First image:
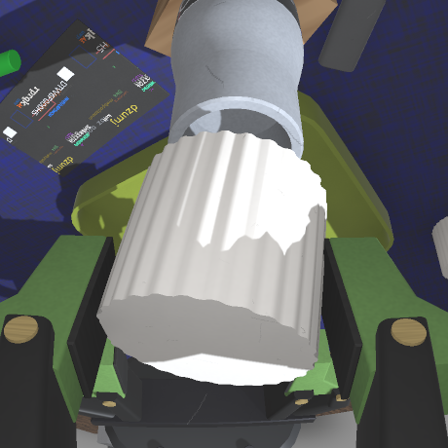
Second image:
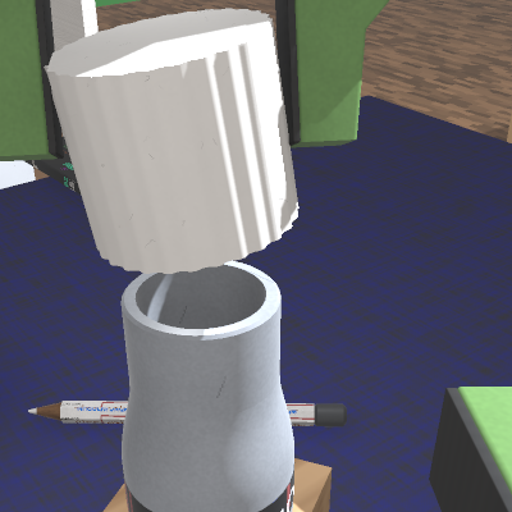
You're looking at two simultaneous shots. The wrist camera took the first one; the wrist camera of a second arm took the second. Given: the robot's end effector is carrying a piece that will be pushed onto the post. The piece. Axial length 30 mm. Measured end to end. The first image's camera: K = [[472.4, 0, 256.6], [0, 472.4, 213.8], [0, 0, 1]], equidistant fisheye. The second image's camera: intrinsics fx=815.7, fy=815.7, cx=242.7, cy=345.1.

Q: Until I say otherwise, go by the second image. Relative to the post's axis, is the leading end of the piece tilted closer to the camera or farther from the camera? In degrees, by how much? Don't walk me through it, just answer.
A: closer, 1°
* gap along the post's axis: 13.4 mm
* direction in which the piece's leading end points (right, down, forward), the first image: [0.13, -0.78, 0.62]
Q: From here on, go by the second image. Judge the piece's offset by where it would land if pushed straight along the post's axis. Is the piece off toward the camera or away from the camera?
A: away from the camera
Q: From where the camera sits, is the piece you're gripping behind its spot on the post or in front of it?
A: Behind
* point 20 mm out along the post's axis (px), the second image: (196, 188)
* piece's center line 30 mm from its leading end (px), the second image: (157, 40)
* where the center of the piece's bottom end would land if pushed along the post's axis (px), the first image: (235, 148)
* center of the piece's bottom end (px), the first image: (234, 199)
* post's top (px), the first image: (235, 150)
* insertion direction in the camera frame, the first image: [-0.02, -0.80, 0.59]
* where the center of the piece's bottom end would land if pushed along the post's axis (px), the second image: (200, 292)
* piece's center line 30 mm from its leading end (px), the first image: (205, 348)
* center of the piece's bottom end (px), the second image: (197, 223)
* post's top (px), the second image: (201, 293)
